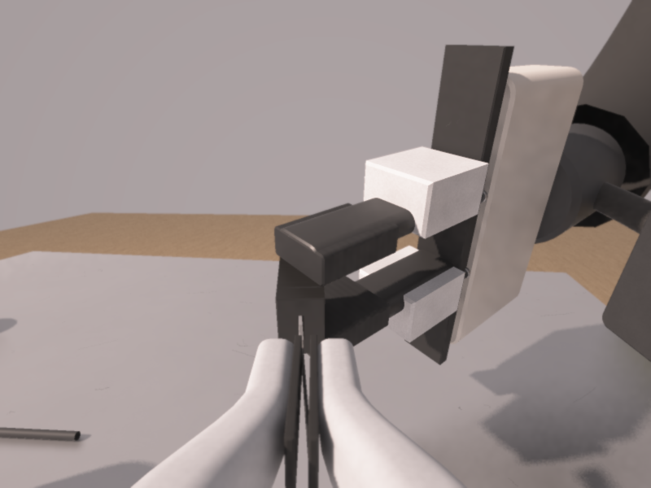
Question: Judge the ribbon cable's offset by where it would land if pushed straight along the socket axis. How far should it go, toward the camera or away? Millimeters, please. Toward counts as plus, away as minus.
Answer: -5 mm
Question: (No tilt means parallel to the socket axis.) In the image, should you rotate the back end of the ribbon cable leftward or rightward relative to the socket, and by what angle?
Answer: Leftward, 3°
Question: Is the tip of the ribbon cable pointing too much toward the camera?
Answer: No
